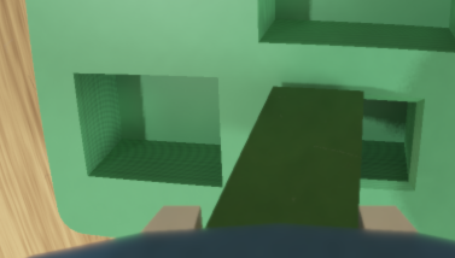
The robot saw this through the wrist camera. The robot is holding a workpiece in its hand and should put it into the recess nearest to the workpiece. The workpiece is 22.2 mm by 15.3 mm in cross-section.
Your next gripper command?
Move the workpiece 10.5 mm right and 7.1 mm away from the camera. Then guide it straight in.
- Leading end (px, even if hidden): (317, 116)
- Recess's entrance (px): (355, 142)
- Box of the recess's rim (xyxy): [298, 98, 417, 185]
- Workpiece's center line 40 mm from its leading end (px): (299, 195)
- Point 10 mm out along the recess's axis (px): (354, 159)
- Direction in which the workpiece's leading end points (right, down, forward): [0.14, -0.40, 0.90]
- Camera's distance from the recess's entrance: 15.1 cm
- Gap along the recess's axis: 3.5 mm
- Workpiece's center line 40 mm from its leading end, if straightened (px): (299, 195)
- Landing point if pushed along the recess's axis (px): (318, 111)
